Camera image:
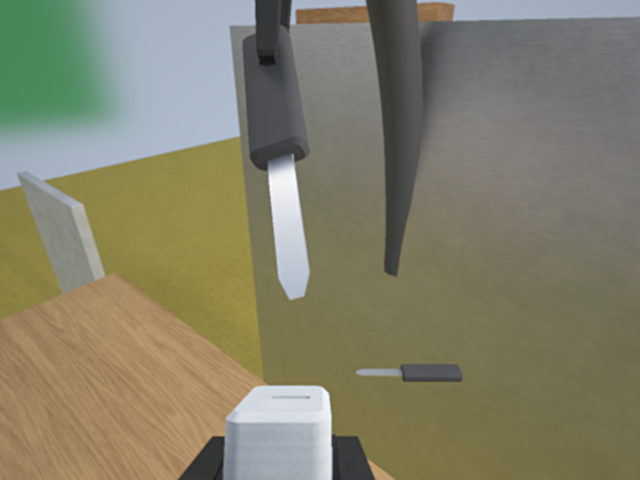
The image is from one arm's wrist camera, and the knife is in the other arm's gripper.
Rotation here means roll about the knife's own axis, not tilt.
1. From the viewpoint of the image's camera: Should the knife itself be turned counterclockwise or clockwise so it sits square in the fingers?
clockwise

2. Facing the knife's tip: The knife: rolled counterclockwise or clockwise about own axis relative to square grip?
counterclockwise
